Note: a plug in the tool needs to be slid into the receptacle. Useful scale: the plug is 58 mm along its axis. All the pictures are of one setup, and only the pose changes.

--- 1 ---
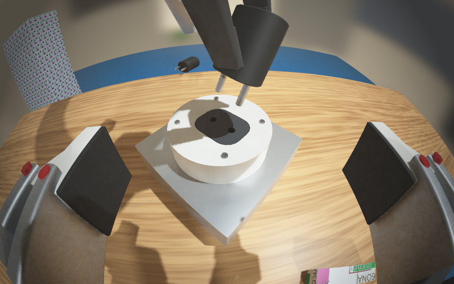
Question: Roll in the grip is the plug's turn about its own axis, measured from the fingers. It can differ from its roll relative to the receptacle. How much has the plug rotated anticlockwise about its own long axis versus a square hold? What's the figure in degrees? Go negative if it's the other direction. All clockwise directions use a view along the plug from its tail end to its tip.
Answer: -18

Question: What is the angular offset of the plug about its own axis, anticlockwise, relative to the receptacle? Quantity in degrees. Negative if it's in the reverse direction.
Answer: -3
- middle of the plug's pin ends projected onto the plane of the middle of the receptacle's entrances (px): (226, 127)
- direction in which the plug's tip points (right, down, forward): [-0.35, 0.76, 0.55]

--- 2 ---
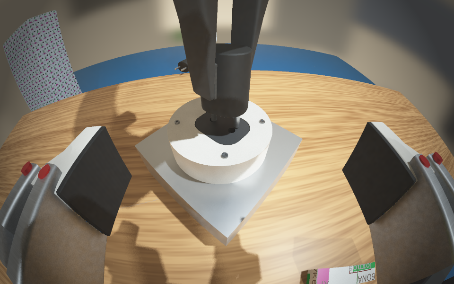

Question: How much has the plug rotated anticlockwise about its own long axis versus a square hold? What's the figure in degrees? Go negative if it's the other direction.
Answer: 17

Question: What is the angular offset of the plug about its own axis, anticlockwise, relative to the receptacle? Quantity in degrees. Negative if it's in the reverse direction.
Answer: 17
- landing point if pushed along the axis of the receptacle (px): (224, 123)
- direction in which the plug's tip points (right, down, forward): [0.00, 0.70, 0.71]

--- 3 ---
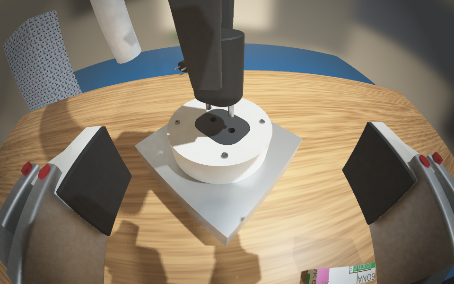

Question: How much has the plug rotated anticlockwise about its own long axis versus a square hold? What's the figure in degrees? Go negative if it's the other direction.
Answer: -20

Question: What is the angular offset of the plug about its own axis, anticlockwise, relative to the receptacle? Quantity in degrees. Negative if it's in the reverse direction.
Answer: 11
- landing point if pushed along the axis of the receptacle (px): (219, 123)
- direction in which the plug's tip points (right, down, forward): [0.03, 0.64, 0.77]
